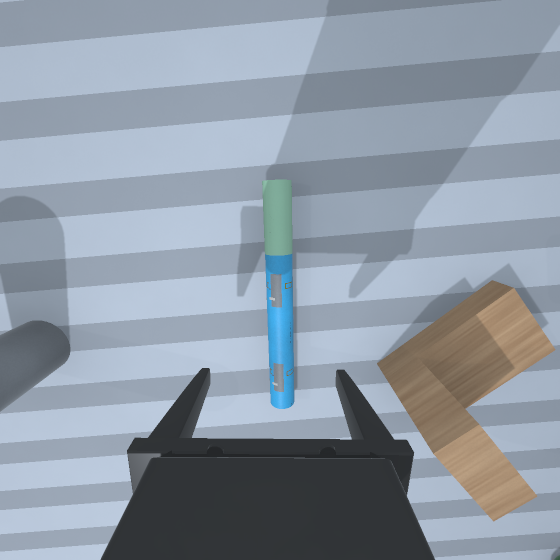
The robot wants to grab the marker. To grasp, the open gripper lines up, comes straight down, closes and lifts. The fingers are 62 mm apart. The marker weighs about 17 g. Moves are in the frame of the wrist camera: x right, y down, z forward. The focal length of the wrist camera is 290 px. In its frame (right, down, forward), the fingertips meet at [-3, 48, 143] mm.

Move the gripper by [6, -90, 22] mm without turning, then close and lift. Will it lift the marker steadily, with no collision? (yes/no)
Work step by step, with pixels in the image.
Open fingertips: [231, 204] and [339, 206]
Their height above the table: 5 mm
Way in: clear.
The fingers overlap it by 11 mm from their tips.
Width at the pads: 15 mm
Once gripped, the pads press on it head-on.
Weight: about 17 g
Center of mass: [279, 301], 57 mm horizontally from the middle of where it's gripped
The pads can hold that.
Answer: yes
